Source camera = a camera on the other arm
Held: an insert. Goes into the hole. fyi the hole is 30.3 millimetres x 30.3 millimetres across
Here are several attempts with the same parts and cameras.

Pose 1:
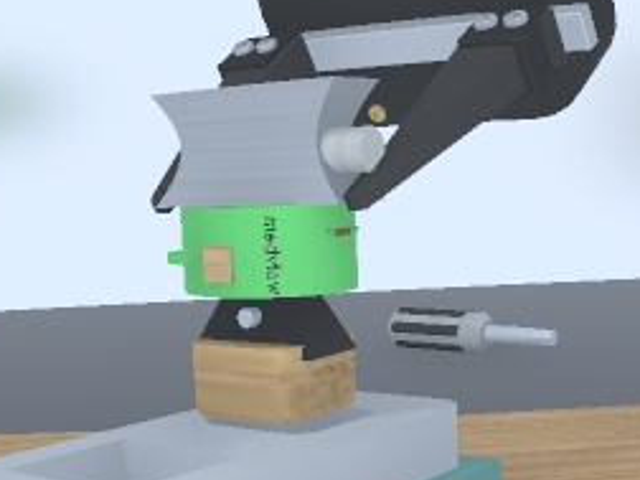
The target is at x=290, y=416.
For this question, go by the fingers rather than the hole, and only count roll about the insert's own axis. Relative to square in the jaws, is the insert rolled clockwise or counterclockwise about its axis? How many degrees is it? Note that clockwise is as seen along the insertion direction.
0 degrees

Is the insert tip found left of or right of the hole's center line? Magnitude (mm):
Left, 2.9 mm

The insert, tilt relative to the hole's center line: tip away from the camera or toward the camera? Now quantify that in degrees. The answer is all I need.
Away, 1 degree
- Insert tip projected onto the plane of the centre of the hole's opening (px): x=277, y=413
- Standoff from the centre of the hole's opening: 1.2 mm

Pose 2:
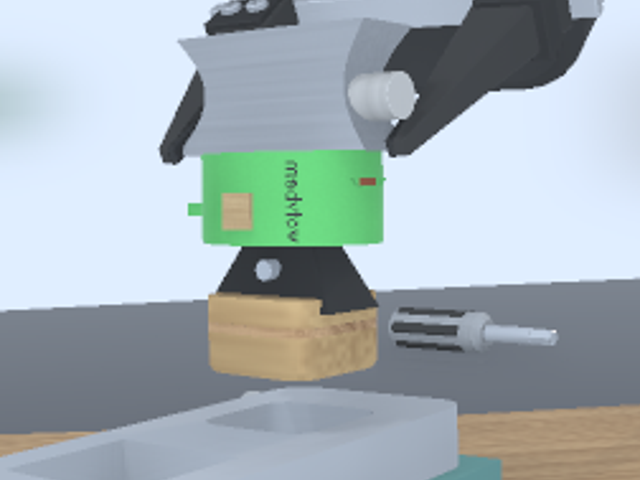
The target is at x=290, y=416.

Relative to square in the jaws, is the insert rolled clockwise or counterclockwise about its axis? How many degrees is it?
Clockwise, 12 degrees

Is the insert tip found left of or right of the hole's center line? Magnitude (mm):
Right, 1.1 mm

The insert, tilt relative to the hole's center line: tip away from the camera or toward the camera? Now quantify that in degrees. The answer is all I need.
0 degrees
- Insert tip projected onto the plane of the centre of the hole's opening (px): x=295, y=421
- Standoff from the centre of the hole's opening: 12.0 mm

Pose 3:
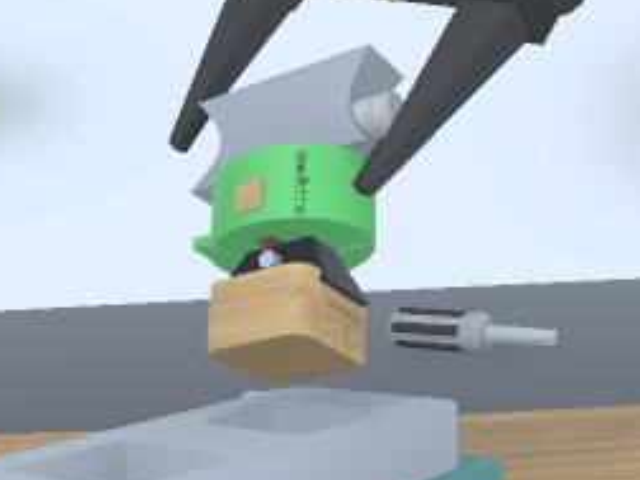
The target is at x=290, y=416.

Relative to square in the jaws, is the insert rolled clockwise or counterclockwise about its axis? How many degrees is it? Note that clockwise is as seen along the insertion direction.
Clockwise, 4 degrees

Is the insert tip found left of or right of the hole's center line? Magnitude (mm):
Left, 0.5 mm

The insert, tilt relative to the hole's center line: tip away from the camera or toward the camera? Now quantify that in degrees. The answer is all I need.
Toward, 28 degrees
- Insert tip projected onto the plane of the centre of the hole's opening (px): x=287, y=411
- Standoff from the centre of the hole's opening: 11.8 mm

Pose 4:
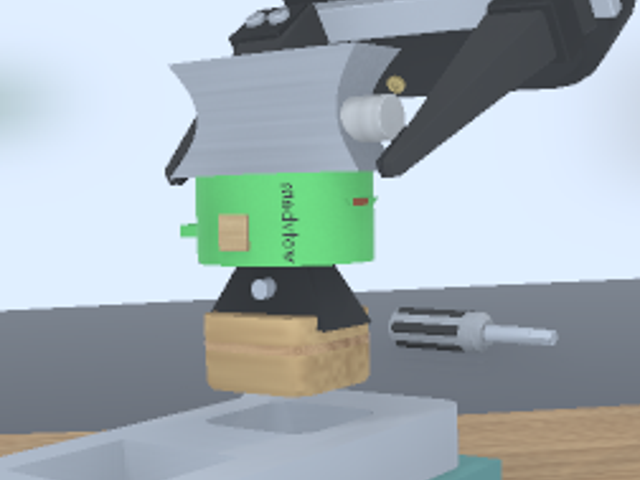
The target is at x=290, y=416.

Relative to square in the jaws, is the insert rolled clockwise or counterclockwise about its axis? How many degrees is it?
0 degrees

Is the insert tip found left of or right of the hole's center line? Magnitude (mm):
0.0 mm

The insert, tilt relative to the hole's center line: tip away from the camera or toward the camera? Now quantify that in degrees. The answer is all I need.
0 degrees
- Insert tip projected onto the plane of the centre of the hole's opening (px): x=290, y=416
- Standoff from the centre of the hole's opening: 7.5 mm

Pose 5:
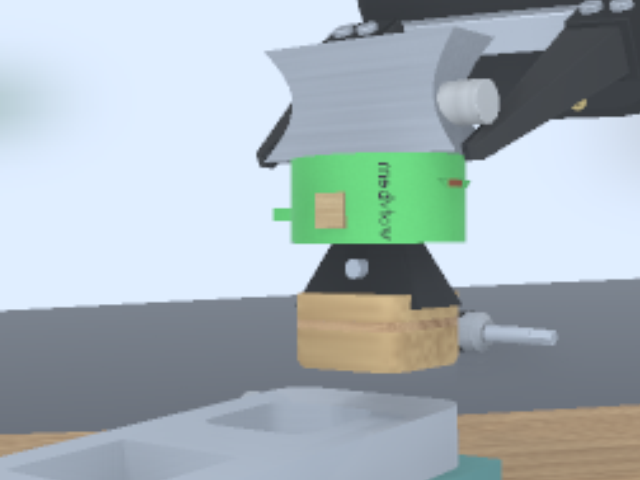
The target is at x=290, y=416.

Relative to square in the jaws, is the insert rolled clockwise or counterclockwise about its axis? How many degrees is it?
Clockwise, 2 degrees

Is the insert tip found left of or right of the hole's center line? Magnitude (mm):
Right, 20.2 mm

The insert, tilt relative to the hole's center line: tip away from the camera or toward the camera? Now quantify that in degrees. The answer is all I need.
Toward, 3 degrees
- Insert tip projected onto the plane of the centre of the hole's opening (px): x=379, y=411
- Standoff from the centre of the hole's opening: 10.7 mm

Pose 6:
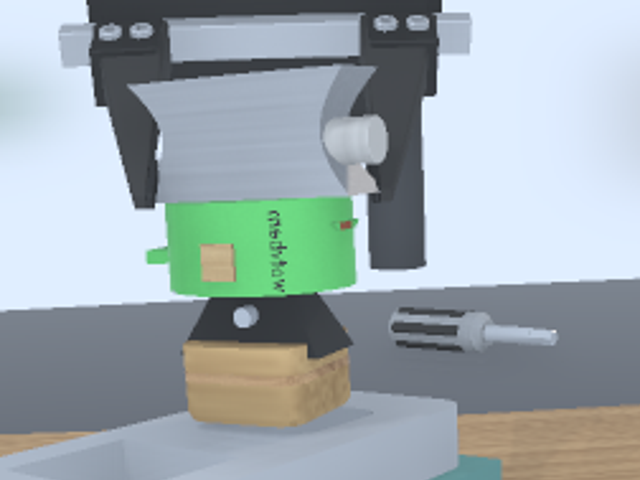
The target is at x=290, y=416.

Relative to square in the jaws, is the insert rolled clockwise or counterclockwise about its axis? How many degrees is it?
Clockwise, 29 degrees

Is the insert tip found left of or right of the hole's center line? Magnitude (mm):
Left, 4.2 mm

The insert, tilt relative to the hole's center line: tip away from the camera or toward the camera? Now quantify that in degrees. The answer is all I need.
Away, 2 degrees
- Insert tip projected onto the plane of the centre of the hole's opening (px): x=271, y=421
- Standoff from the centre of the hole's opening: 2.8 mm

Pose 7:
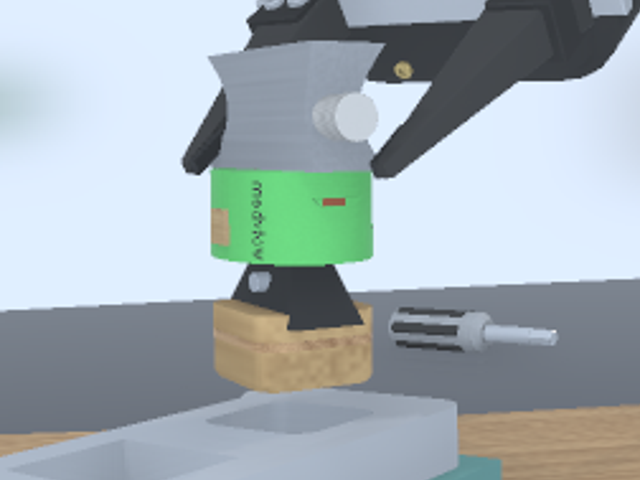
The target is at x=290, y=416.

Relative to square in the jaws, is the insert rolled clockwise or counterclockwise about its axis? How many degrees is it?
Clockwise, 25 degrees

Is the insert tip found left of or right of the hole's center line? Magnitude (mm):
Right, 0.8 mm

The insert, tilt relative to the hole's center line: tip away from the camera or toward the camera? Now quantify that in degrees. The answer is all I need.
Away, 3 degrees
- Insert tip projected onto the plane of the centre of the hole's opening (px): x=293, y=415
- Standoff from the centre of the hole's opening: 8.8 mm

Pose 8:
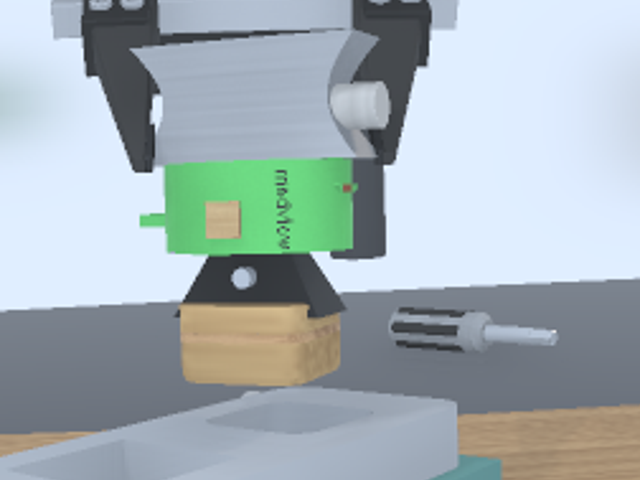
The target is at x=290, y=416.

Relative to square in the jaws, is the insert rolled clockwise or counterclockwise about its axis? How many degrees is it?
Clockwise, 26 degrees

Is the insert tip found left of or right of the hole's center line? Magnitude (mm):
Left, 5.7 mm

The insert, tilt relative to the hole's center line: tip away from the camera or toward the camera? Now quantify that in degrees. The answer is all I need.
0 degrees
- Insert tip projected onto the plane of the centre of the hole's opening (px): x=265, y=420
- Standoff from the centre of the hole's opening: 10.4 mm
